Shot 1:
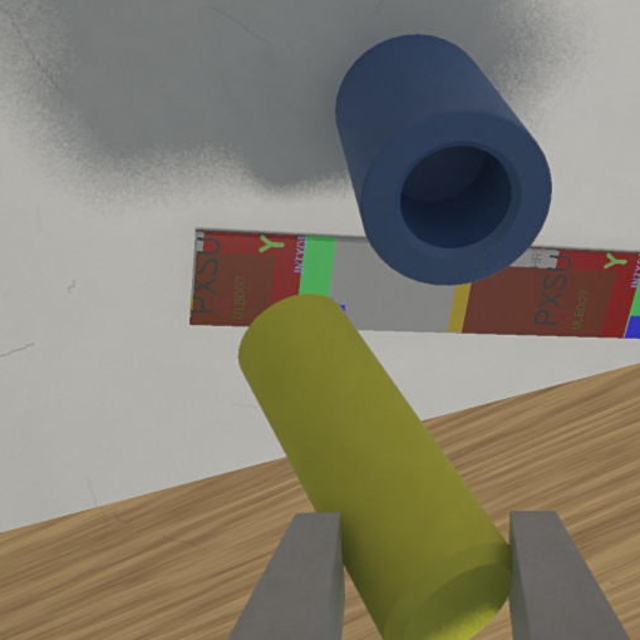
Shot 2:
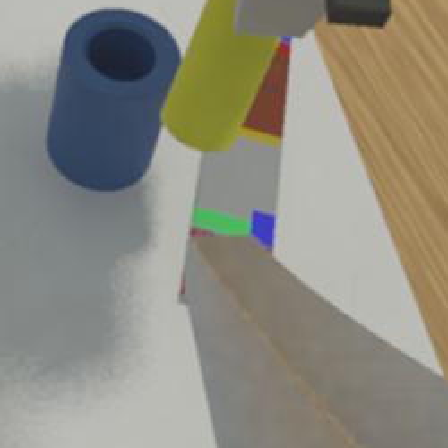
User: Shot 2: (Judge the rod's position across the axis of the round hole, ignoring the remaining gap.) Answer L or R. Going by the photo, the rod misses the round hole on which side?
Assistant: R

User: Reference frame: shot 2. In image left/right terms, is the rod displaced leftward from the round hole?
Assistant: No

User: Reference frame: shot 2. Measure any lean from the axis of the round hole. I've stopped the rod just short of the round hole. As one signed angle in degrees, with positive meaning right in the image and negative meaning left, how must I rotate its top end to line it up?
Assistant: -4°

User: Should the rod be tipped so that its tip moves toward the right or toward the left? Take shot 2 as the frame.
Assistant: Its tip should move toward the right.

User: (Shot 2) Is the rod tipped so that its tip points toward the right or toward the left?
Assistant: Its tip points toward the left.

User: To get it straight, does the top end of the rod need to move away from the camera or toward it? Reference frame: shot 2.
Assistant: Toward

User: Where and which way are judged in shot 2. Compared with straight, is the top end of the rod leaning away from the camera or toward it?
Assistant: Away

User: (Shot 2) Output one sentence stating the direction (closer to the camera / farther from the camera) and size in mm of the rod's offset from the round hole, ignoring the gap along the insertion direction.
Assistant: The rod is 30.7 mm closer to the camera.
